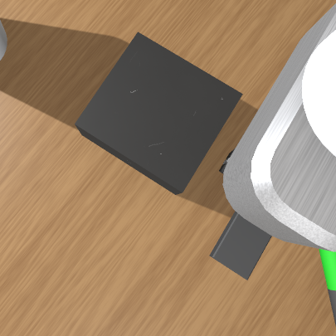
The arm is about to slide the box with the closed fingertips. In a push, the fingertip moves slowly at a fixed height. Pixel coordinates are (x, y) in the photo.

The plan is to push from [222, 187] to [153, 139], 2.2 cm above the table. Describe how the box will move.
It slides, and turns clockwise by about 10° (seen from above).
